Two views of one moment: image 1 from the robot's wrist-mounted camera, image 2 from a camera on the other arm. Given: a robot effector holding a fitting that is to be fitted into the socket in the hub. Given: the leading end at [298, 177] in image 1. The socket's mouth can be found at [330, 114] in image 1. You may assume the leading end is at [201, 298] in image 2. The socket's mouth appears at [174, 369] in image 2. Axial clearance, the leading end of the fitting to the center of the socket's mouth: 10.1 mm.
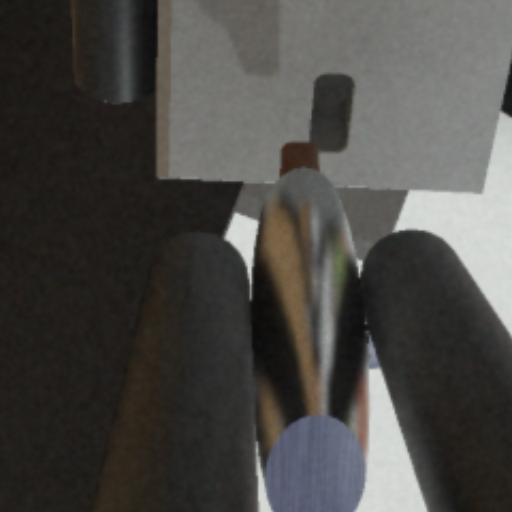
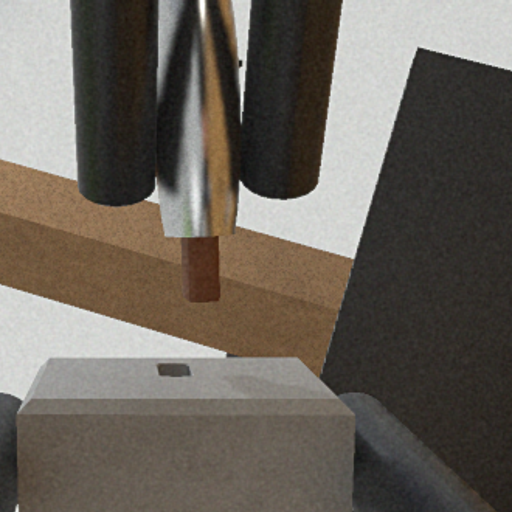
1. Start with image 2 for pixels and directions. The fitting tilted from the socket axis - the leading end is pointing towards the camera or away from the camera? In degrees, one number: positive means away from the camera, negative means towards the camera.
-0.5
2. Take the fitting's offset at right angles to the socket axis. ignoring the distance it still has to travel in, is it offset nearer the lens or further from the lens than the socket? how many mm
further from the lens, 1.7 mm
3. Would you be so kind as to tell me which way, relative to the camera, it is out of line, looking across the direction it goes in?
Away from the camera
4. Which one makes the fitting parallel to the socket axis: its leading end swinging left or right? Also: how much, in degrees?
left, 2.2 degrees
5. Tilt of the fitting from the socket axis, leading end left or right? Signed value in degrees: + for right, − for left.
2.2
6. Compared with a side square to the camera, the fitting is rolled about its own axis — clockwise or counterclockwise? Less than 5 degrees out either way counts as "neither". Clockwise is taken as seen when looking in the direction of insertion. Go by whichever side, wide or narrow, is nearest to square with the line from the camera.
counterclockwise
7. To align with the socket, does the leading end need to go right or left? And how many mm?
left, 3.7 mm
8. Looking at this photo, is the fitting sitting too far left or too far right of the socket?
It's sitting too far right.
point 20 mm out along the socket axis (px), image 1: [333, 229]
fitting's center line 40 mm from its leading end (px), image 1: [314, 456]
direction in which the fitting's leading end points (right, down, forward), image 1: [0.02, -0.70, 0.72]
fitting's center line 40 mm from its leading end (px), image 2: [193, 9]
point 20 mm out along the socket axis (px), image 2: [175, 229]
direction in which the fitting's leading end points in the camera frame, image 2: [0.04, 0.98, 0.17]
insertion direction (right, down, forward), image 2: [0.00, 0.98, 0.18]
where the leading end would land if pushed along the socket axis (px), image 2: [200, 367]
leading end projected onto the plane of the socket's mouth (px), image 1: [298, 122]
